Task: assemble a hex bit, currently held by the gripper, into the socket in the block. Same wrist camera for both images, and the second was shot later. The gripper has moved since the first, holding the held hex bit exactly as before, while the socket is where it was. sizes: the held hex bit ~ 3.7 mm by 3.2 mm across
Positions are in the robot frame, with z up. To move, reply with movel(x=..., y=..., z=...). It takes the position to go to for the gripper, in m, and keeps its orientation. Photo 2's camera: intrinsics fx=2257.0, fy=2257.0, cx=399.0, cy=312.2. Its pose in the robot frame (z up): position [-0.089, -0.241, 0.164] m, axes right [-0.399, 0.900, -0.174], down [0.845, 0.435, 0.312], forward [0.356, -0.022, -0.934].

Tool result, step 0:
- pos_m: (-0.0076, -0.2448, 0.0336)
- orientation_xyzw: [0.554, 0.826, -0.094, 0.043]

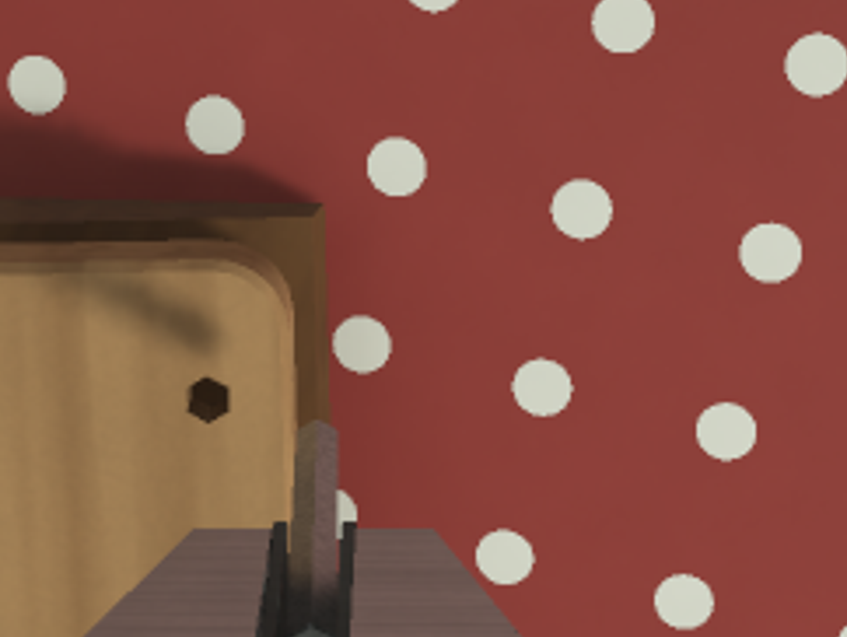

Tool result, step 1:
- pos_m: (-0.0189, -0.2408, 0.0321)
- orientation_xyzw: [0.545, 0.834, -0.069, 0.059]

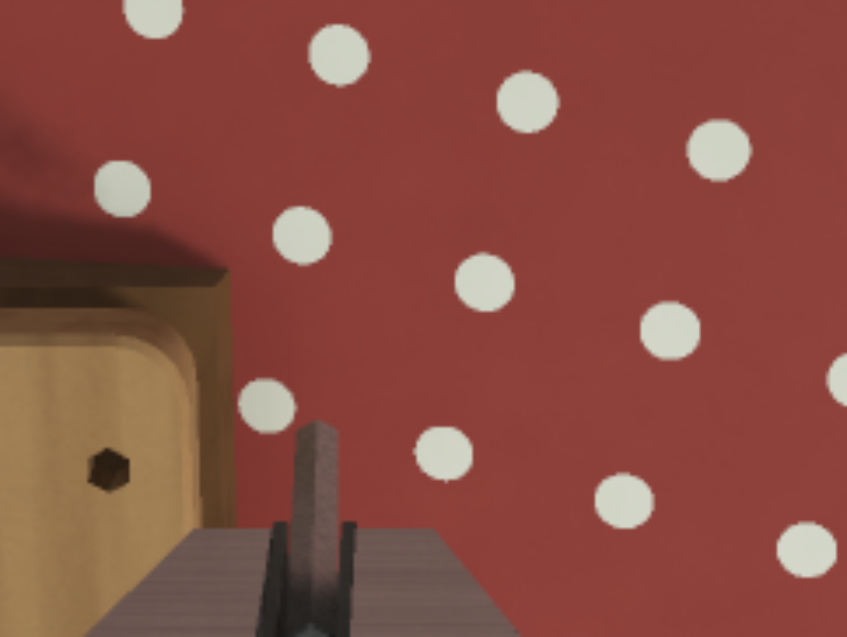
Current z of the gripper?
0.0321

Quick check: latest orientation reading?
[0.545, 0.834, -0.069, 0.059]

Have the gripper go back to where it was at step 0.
movel(x=-0.0076, y=-0.2448, z=0.0336)

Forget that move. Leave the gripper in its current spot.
movel(x=-0.0189, y=-0.2408, z=0.0321)
